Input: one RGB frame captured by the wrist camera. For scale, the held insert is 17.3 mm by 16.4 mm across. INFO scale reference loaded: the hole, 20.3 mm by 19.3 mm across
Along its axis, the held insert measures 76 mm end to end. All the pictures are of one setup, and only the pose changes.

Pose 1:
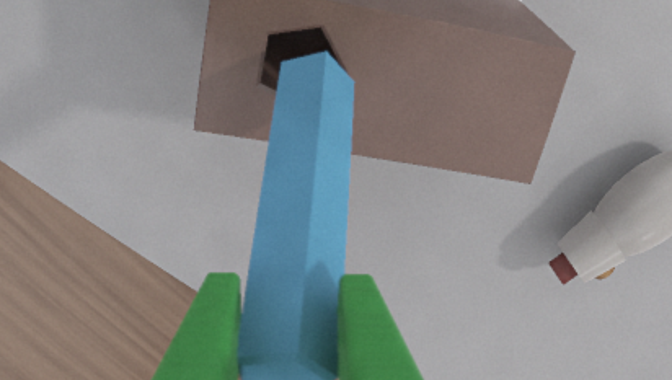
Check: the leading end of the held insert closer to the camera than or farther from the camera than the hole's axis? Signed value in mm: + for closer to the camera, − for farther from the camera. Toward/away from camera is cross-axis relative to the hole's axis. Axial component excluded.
-1.0
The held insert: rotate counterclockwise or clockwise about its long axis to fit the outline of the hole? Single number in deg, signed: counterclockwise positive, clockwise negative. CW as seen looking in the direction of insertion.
-11
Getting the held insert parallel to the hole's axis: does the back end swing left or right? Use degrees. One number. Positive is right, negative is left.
6
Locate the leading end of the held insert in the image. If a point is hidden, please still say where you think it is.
(315, 77)
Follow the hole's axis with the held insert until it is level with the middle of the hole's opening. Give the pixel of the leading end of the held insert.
(314, 69)
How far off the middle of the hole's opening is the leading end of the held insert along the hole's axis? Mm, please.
5.8 mm

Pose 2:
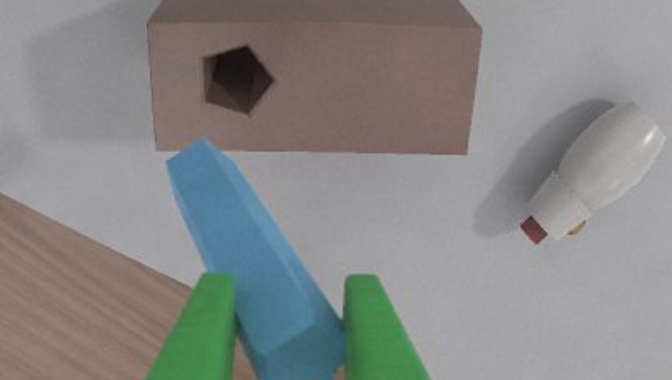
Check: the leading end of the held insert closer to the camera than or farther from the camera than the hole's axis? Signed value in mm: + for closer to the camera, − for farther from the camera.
-14.3
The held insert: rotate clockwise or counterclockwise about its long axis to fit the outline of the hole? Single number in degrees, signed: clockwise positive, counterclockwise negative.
9
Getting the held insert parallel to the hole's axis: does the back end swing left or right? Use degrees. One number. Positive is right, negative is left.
-18
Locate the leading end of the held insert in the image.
(198, 170)
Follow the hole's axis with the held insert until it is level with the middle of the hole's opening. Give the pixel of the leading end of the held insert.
(209, 125)
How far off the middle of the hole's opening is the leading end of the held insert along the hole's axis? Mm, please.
27.1 mm

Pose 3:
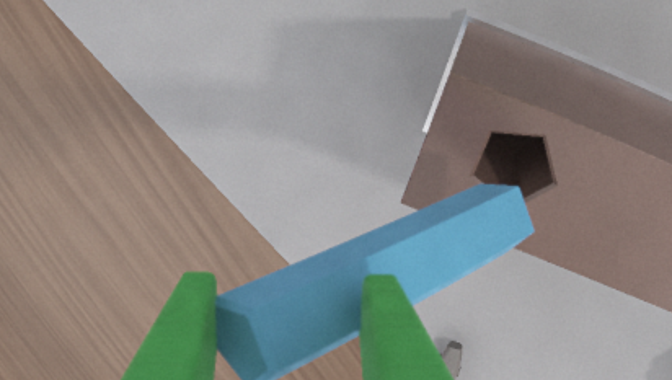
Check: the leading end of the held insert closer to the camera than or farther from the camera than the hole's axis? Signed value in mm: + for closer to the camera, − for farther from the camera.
-5.0
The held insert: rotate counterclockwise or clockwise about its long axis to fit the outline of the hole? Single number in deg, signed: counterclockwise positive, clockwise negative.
-14
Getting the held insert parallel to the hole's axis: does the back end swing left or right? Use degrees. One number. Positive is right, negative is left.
31
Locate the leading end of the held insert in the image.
(504, 214)
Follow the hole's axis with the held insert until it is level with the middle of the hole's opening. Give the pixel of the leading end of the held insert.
(507, 186)
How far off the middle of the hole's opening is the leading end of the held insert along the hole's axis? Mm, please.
15.0 mm

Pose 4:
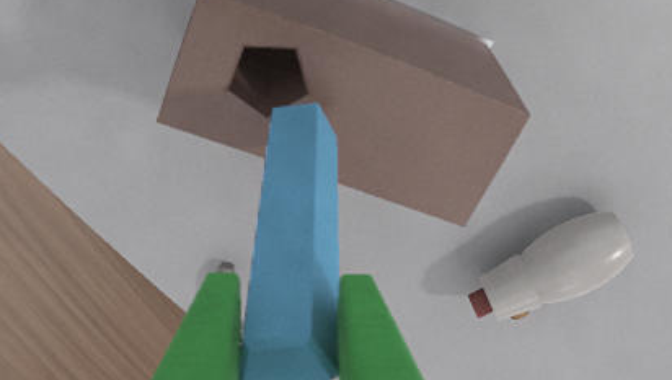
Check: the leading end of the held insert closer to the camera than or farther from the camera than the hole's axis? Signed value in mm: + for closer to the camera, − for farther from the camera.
-8.6
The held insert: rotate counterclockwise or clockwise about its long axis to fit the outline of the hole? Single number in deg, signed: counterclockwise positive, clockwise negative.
-12
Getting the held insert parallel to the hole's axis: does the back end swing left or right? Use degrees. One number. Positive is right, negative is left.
1
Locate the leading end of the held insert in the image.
(300, 129)
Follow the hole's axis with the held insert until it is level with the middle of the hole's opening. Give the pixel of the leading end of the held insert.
(300, 114)
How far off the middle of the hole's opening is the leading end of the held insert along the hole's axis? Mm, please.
8.1 mm

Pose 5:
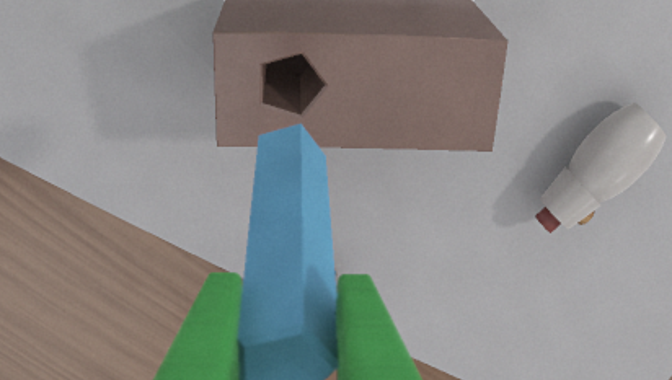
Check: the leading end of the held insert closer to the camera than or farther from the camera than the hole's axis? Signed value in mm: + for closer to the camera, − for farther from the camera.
0.0
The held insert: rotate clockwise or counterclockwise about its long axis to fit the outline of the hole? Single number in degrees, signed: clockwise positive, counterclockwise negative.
0
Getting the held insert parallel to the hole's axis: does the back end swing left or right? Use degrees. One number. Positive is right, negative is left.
0
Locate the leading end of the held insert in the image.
(288, 153)
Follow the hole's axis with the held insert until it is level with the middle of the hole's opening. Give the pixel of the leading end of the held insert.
(290, 85)
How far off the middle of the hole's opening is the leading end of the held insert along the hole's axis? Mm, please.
46.7 mm

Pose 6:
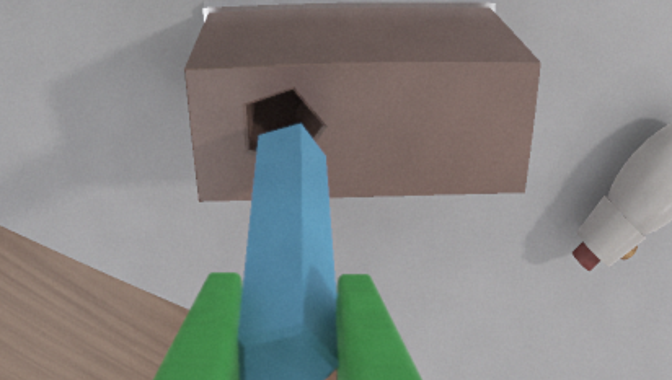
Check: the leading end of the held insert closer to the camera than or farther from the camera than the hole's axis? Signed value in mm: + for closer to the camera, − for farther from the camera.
-3.4
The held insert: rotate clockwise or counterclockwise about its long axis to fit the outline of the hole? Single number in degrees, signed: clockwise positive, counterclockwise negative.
-3
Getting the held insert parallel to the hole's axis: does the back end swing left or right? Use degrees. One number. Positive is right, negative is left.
0
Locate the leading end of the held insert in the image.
(288, 153)
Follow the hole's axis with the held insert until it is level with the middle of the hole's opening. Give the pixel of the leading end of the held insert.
(289, 140)
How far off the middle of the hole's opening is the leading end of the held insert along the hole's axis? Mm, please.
7.5 mm

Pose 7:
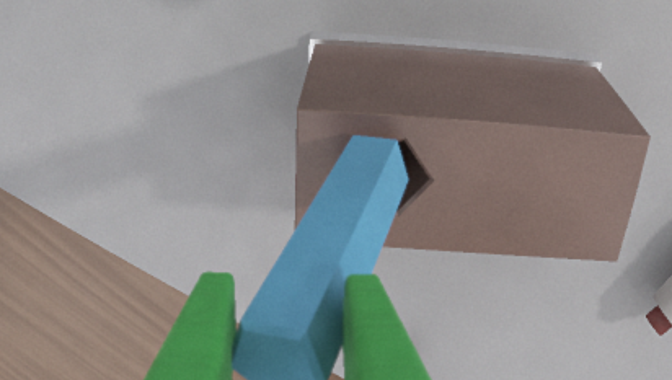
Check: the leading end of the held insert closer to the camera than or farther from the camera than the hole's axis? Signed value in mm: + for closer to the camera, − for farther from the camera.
5.1
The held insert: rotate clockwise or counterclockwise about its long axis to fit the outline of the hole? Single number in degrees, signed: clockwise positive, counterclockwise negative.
-16
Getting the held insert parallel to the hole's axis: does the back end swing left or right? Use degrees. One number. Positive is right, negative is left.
12
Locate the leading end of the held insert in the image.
(375, 163)
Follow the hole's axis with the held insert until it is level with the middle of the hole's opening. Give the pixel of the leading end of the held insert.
(375, 159)
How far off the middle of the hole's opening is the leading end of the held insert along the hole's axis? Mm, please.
2.2 mm

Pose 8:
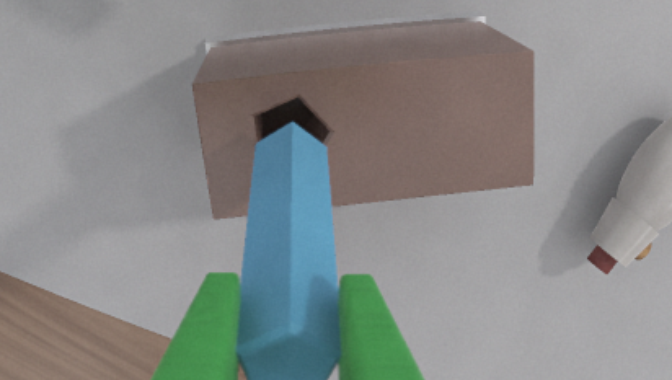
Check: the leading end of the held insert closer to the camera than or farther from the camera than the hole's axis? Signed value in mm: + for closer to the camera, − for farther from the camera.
-1.0
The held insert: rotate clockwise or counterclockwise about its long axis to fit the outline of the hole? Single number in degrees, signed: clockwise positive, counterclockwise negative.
9
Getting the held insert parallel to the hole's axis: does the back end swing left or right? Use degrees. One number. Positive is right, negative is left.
2
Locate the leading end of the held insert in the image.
(290, 153)
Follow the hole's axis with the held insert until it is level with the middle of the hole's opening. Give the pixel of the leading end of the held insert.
(290, 140)
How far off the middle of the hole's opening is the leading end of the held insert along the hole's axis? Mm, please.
10.5 mm
